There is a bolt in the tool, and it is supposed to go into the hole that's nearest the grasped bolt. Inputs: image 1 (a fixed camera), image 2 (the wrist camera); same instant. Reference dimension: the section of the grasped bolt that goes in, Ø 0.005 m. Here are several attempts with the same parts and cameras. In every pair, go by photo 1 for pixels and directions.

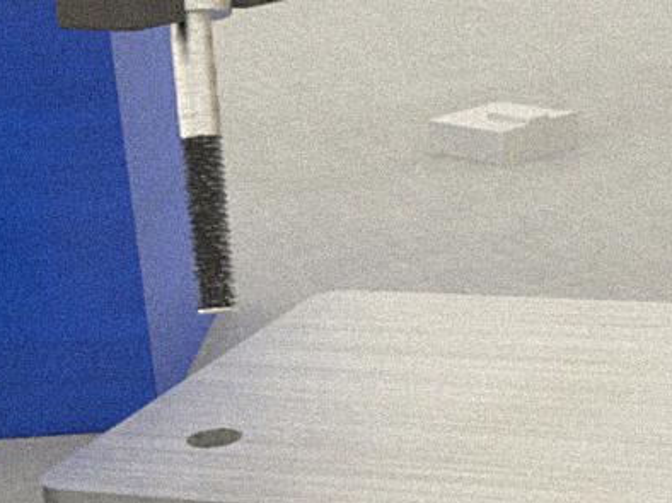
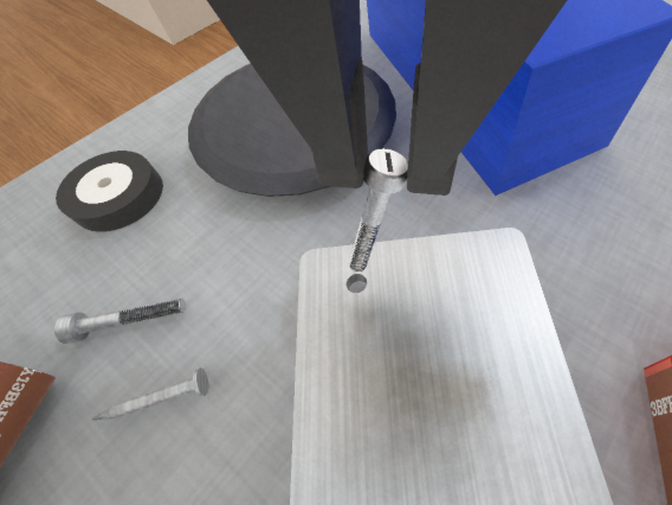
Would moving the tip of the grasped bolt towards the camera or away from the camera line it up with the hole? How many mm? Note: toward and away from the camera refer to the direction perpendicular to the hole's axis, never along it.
towards, 1.0 mm

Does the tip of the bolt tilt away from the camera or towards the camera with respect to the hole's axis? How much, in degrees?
towards, 19°
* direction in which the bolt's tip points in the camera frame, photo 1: [0.10, 1.00, 0.00]
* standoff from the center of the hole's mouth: 14.3 mm

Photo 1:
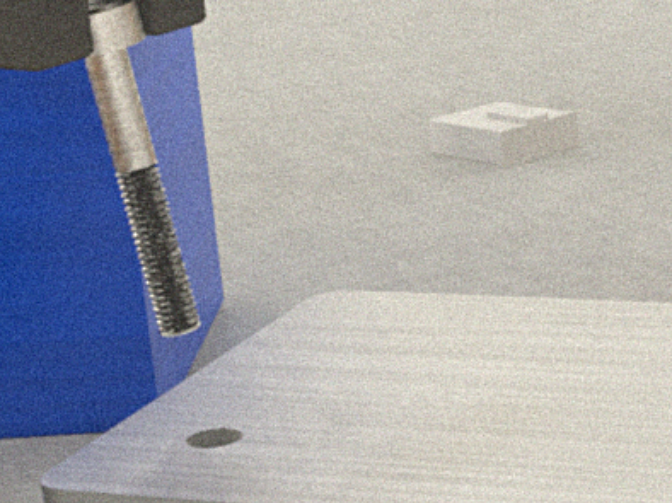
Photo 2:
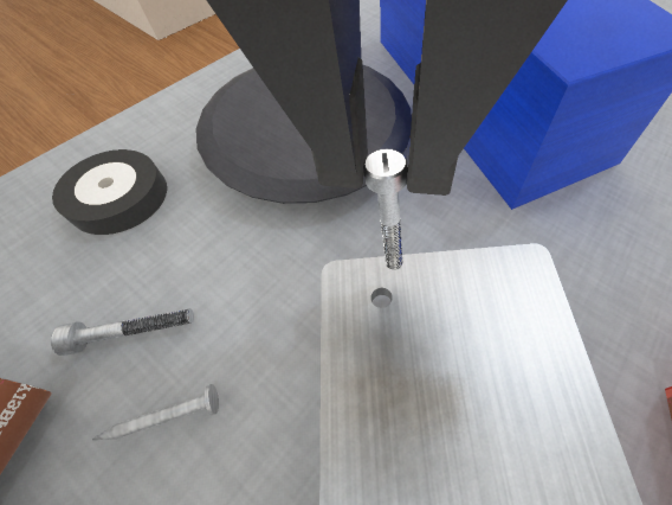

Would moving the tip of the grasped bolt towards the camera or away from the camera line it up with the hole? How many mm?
towards, 6.1 mm
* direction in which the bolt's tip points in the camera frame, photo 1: [0.22, 0.92, 0.32]
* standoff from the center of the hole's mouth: 11.3 mm
